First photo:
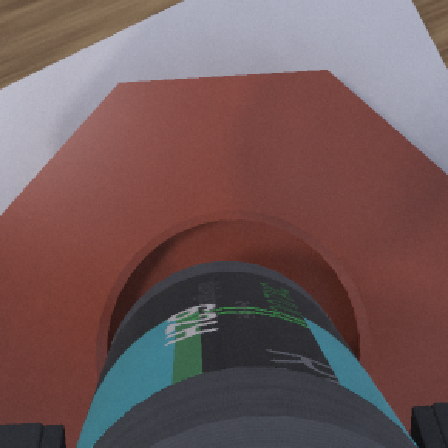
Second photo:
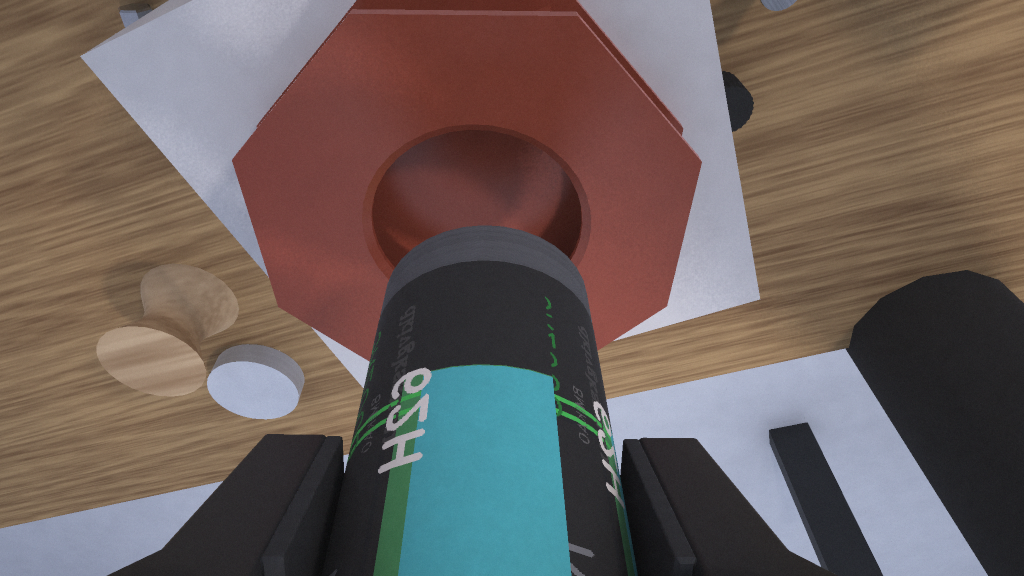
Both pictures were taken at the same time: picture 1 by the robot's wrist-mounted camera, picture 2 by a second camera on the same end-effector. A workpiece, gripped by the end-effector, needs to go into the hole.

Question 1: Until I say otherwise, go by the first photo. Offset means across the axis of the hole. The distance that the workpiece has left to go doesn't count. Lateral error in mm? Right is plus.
-2.8 mm

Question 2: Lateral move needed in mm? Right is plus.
2.8 mm

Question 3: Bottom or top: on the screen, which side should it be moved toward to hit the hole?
bottom

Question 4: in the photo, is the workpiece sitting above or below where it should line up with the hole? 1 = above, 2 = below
1
